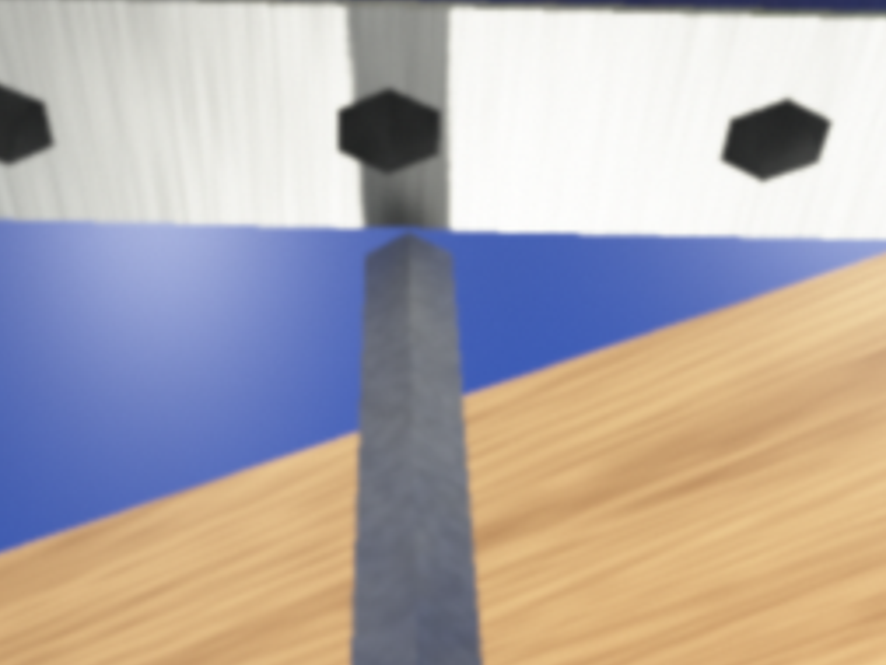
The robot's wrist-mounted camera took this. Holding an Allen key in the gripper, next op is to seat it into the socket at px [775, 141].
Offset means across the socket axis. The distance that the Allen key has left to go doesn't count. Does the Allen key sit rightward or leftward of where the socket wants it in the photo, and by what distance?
Leftward, 29.2 mm
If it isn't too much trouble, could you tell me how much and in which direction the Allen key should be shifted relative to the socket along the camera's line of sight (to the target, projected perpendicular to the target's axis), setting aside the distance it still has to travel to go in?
9.2 mm toward the camera
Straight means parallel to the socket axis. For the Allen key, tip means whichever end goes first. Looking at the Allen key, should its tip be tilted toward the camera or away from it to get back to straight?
toward
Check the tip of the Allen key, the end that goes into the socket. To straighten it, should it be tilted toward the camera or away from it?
Toward the camera
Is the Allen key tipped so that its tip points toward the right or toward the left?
Its tip points toward the left.
